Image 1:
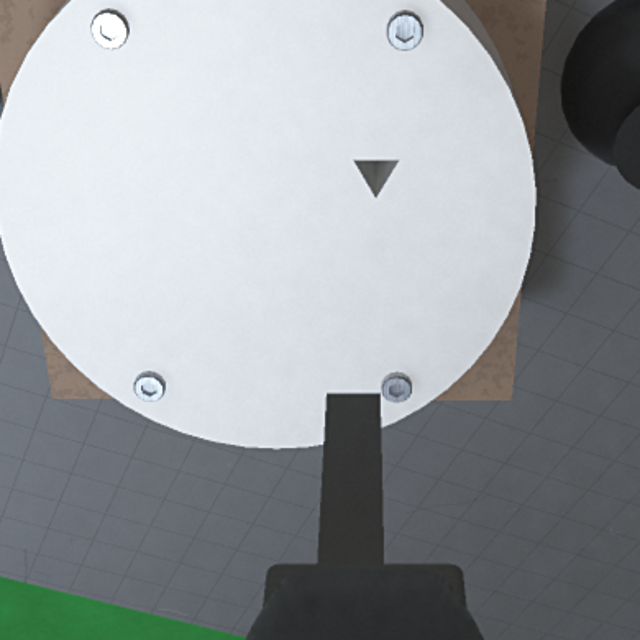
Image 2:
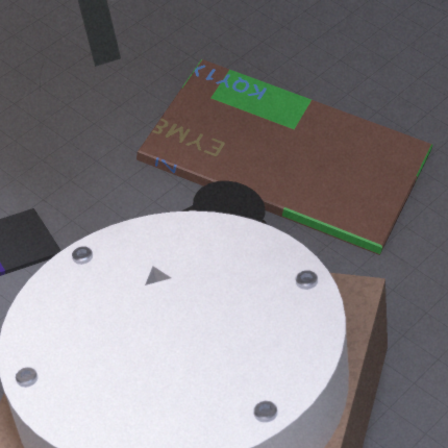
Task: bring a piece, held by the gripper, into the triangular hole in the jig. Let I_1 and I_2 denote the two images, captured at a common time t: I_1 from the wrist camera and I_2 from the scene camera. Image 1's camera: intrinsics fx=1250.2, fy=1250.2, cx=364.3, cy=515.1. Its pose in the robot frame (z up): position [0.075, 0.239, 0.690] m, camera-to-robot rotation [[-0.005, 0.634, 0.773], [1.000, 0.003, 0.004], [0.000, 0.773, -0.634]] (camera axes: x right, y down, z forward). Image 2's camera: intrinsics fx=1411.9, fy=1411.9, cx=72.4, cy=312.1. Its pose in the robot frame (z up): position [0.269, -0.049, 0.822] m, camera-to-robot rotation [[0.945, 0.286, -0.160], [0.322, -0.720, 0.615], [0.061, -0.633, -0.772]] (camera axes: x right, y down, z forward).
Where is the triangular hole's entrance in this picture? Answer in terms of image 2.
(156, 276)
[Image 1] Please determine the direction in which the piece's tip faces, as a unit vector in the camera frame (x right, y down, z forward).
[0.00, -0.55, 0.83]
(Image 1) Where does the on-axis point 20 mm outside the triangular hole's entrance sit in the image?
(377, 213)
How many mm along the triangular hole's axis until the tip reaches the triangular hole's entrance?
87.6 mm
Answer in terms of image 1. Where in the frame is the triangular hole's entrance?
(376, 172)
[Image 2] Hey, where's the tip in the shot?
(106, 58)
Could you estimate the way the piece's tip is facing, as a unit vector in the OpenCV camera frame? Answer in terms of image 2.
[0.22, 0.69, 0.69]
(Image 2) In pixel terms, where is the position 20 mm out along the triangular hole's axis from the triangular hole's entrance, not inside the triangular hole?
(147, 230)
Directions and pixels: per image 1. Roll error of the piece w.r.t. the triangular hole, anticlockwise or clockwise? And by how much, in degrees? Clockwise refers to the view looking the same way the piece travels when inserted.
0.3 degrees anticlockwise
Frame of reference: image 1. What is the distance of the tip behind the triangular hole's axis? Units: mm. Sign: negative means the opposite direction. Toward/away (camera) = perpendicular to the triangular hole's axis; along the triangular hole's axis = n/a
-0.3
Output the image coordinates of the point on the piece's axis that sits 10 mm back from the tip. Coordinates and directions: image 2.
(98, 27)
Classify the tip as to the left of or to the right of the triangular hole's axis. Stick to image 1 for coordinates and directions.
Left
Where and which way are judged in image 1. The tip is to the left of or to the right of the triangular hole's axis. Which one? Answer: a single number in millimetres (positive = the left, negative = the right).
+3.8
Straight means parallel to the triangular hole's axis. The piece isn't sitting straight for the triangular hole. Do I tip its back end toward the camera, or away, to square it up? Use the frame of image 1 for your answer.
Away
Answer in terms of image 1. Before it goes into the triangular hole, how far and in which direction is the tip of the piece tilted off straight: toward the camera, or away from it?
2.4° away from the camera
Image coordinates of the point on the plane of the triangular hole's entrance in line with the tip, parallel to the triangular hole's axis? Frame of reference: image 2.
(152, 284)
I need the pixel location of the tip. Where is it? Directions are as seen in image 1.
(353, 407)
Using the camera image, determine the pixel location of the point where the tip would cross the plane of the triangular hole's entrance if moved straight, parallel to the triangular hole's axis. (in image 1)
(356, 171)
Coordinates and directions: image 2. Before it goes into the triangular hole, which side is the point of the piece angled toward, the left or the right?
It's angled toward the right.
